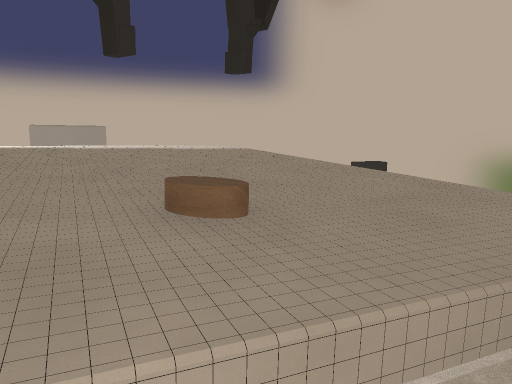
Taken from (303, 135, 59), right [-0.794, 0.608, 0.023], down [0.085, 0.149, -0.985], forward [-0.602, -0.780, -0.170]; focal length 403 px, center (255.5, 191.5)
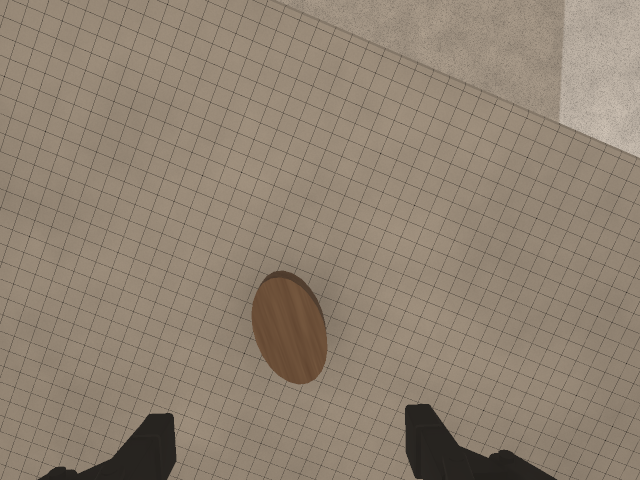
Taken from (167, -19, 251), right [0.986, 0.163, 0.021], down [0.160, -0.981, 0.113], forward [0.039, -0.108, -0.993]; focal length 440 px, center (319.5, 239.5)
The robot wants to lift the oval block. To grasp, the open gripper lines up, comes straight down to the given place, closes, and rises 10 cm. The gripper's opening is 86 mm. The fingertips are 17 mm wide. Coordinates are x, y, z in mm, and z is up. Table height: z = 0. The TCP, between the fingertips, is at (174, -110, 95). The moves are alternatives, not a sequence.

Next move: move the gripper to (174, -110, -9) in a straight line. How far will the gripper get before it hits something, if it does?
About 95 mm

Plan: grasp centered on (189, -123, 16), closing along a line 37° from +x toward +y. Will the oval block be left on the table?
Yes

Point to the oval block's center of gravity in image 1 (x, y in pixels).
(205, 195)
